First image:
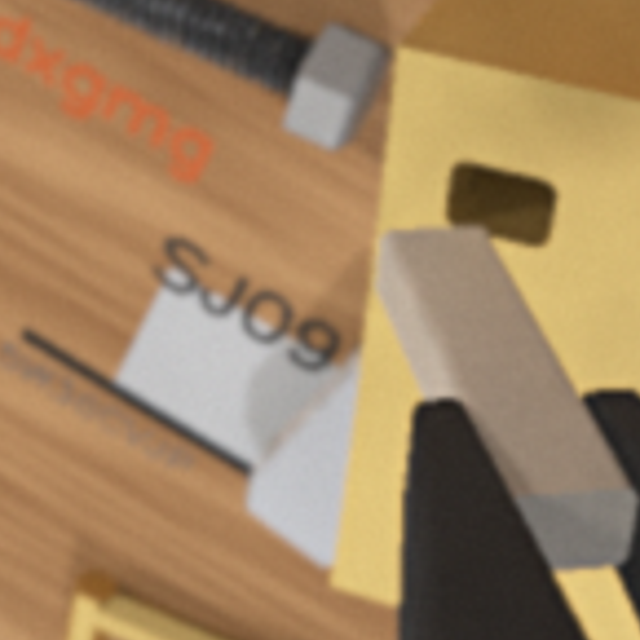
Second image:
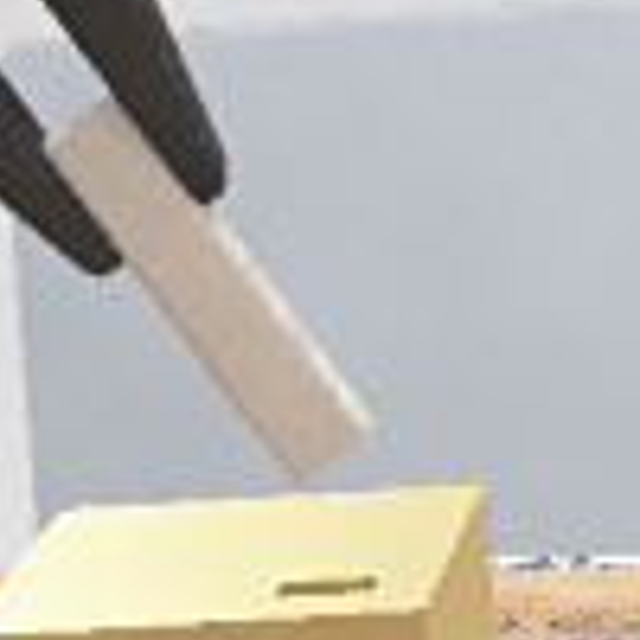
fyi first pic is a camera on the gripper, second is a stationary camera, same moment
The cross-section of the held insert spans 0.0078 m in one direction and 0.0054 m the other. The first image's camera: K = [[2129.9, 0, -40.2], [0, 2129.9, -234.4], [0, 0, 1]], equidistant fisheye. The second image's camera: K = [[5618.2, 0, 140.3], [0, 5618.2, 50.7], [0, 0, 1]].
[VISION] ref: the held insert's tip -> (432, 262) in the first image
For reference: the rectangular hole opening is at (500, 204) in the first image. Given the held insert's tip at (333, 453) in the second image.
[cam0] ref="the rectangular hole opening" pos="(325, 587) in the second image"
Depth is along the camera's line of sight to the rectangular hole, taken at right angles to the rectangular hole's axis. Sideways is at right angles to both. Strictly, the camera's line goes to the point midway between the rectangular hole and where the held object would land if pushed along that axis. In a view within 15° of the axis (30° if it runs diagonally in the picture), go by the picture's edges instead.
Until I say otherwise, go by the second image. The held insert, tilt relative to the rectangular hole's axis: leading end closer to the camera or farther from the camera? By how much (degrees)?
3° farther
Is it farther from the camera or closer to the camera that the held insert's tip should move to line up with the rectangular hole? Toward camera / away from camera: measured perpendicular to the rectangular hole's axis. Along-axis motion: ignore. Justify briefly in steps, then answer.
The second image: leading end at (333, 453), rectangular hole at (325, 587)
The first image: leading end at (432, 262), rectangular hole at (500, 204)
Let g be the gap along the axis, d the offset away from the second image's camera, and s the offset to the right in the second image
s ≈ 1.6 mm
In the second image it looks 10.9 mm out along the axis: 0.98 g + 0.2 d = 10.9
In the first image it looks 5.9 mm out along the axis: 0.54 g + 0.74 d + 0.4 s = 5.9
Solving: g = 11.4 mm, d = -1.2 mm
Final answer: Farther
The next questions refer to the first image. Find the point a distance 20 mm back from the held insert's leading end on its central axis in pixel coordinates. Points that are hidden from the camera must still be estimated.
(503, 403)
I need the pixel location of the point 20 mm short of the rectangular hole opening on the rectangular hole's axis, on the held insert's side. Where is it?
(414, 341)
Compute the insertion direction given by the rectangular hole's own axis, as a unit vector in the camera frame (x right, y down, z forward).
[0.49, -0.28, 0.82]
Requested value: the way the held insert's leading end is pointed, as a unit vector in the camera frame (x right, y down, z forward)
[-0.02, -0.23, 0.97]
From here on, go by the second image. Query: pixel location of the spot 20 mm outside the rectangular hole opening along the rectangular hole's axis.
(304, 348)
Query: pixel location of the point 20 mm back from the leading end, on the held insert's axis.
(188, 260)
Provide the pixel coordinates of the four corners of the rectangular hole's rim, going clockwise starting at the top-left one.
(279, 582), (380, 576), (372, 591), (270, 598)
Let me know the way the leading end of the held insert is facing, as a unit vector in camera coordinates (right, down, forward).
[0.60, 0.79, 0.11]
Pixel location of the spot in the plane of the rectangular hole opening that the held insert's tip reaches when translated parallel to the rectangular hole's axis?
(345, 588)
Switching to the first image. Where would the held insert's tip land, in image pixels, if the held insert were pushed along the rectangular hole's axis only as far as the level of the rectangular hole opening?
(479, 189)
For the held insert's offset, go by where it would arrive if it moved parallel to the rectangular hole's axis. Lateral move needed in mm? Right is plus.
2.0 mm
